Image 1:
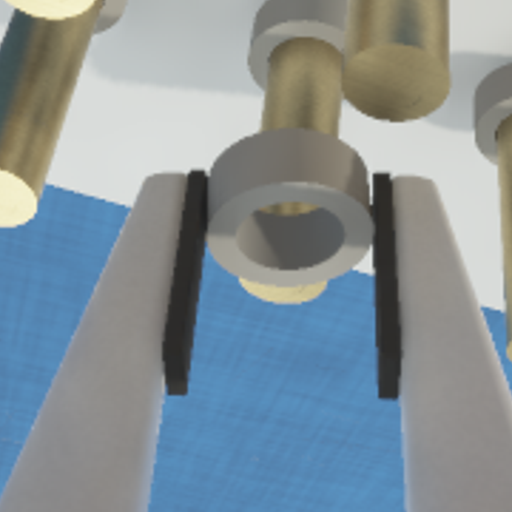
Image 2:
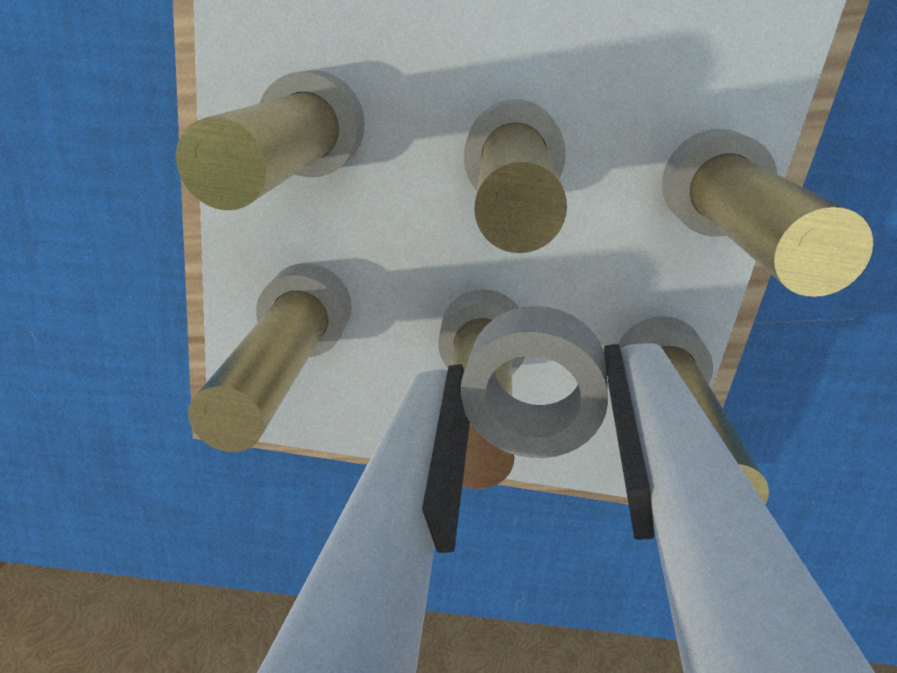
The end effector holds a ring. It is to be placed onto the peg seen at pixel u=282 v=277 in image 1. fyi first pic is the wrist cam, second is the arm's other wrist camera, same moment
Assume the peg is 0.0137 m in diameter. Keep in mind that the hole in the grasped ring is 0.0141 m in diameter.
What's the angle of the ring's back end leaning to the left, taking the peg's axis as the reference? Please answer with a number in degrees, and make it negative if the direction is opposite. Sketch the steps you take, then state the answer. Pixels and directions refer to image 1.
Leading end at (288, 181)
10 mm back along its center line: (290, 240)
If it were straight, that would be at (280, 240)
The difference has a component of 9.7 px to the right
At about 7.75 px/mm, that's 9.7 / 7.75 = 1.3 mm
Its back end leans asin(1.3 / 10) = 7° that way, so its leading end points to the left
Answer: -7
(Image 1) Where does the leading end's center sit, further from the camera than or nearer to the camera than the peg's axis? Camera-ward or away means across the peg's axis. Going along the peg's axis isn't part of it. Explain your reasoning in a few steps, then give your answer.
Image 1: leading end at (288, 181), peg at (282, 277)
Image 2: leading end at (537, 367), peg at (520, 208)
Let g be the gap along the axis, d the offset away from image 1's camera, and s the offset to the right in image 1
s ≈ -0.8 mm
In image 1 it looks -12.8 mm out along the axis: 0.81 g + 0.58 d = -12.8
In image 2 it looks 25.2 mm out along the axis: 0.24 g - 0.97 d - 0.04 s = 25.2
Solving: g = 2.4 mm, d = -25.4 mm
Answer: Nearer
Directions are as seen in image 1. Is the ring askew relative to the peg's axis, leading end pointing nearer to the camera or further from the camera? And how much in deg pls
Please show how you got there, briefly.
Leading end at (288, 181)
10 mm back along its center line: (290, 240)
If it were straight, that would be at (280, 240)
The difference has a component of 0.9 px nearer to the camera
At about 4.74 px/mm, that's 0.9 / 4.74 = 0.2 mm
Its back end leans asin(0.2 / 10) = 1° that way, so its leading end points further from the camera
Answer: Further, 1 degree
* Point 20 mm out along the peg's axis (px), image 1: (268, 394)
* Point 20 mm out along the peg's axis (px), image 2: (525, 248)
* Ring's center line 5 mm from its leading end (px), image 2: (535, 382)
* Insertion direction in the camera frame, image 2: [0.07, -0.42, 0.91]
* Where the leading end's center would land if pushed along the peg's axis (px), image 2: (536, 360)
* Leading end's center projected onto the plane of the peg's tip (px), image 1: (289, 168)
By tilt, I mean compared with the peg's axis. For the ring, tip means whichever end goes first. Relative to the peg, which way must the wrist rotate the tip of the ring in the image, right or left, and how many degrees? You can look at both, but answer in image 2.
Left, 7 degrees
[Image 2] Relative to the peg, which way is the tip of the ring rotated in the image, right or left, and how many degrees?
Right, 7 degrees
